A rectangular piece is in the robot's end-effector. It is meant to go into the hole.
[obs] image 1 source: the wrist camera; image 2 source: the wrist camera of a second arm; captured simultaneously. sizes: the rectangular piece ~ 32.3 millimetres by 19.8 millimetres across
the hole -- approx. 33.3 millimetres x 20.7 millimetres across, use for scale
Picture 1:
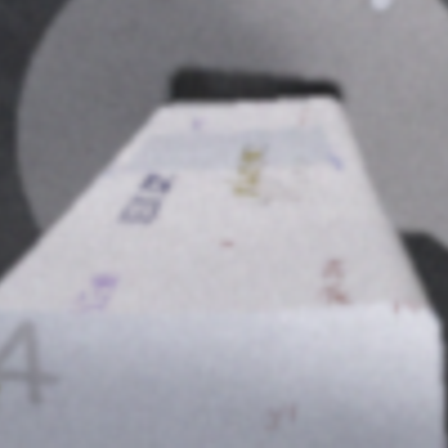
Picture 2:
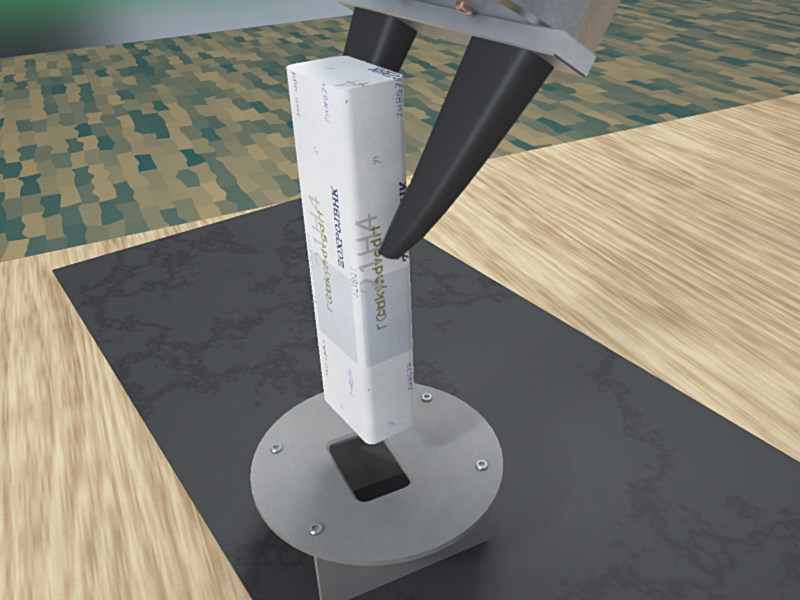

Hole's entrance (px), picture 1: [252, 125]
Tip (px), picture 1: [250, 156]
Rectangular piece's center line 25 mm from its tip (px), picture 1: [245, 184]
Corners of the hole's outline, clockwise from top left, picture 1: [172, 67], [343, 82], [333, 179], [160, 164]
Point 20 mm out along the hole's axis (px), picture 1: [249, 141]
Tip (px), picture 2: [368, 409]
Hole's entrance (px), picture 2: [368, 462]
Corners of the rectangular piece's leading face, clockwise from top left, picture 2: [321, 396], [368, 376], [418, 422], [369, 446]
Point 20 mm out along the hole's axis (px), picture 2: [364, 420]
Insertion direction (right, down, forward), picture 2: [0.03, 0.86, 0.52]
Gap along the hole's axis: 24 mm
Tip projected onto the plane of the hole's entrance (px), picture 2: [372, 459]
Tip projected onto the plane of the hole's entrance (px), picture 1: [253, 135]
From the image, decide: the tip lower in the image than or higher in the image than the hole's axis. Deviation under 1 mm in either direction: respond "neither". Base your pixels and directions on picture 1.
Lower
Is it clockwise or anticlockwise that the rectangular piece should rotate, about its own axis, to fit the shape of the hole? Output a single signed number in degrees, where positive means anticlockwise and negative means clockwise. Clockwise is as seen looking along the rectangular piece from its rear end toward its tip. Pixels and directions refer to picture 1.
-9
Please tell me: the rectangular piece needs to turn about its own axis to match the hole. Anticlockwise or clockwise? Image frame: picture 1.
Clockwise
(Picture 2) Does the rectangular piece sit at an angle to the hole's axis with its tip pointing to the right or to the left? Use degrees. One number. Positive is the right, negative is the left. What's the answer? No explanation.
0
